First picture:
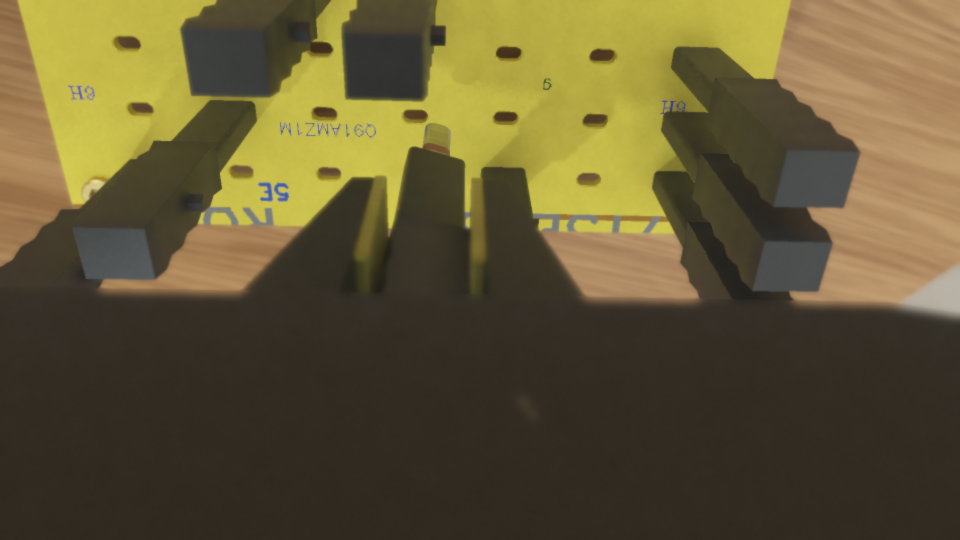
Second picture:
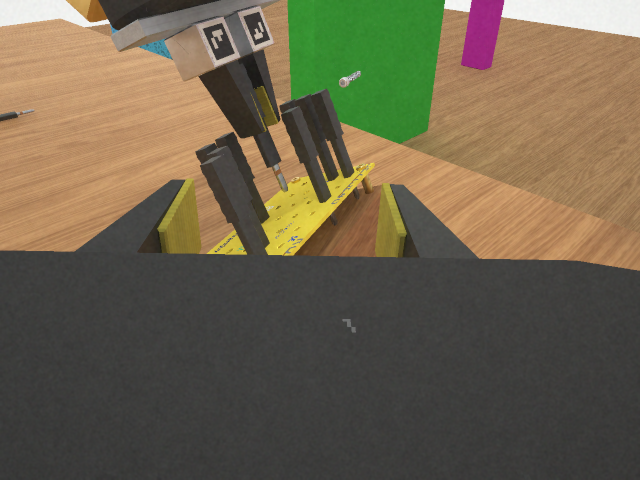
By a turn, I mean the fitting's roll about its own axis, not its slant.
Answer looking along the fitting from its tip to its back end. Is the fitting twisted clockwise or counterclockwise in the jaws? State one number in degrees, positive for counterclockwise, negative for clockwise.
15.3
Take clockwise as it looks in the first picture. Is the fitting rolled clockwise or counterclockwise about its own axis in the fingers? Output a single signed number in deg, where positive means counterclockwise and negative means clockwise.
-15.3
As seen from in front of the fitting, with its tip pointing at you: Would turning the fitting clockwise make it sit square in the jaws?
Yes
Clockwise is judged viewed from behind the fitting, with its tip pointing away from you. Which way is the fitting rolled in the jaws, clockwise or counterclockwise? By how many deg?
15.3° clockwise
